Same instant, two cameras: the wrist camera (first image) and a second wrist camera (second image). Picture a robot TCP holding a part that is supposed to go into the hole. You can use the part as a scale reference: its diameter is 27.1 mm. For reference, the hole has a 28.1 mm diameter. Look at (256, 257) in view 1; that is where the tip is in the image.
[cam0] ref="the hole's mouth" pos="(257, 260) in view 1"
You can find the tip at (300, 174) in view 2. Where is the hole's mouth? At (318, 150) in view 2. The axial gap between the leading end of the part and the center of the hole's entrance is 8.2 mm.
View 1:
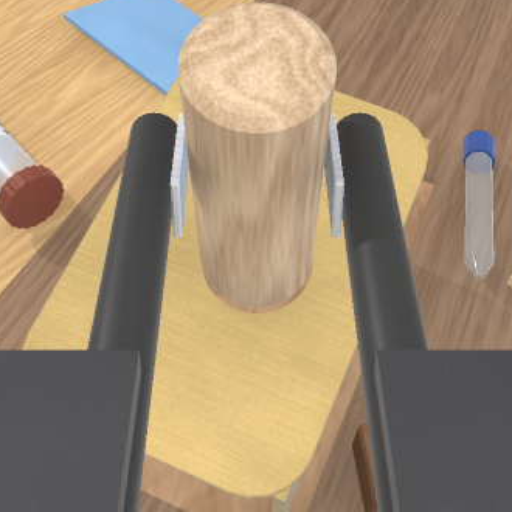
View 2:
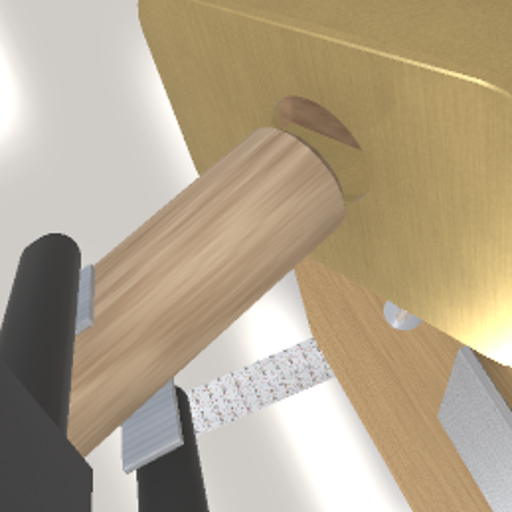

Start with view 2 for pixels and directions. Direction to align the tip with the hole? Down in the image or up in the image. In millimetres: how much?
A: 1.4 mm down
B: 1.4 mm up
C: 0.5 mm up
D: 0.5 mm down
B

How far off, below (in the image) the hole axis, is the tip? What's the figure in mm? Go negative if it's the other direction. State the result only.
1.4

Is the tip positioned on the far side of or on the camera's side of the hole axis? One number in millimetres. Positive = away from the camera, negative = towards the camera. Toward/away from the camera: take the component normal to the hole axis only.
-2.5

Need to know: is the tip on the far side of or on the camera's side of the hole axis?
Camera's side

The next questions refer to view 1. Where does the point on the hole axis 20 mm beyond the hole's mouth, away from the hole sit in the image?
(257, 225)

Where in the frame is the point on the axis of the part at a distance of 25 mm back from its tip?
(256, 212)

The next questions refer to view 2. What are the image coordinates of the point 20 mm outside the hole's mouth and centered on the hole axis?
(252, 207)

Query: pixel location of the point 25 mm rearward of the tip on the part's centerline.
(216, 248)

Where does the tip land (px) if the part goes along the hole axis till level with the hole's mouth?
(327, 151)

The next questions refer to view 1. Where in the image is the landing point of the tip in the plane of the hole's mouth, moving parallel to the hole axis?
(256, 271)
